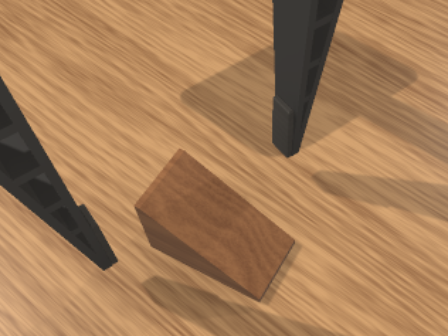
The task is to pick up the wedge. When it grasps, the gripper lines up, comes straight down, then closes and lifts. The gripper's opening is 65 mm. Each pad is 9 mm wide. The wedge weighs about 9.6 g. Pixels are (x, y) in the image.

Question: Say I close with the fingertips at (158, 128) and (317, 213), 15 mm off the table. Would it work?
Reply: No.
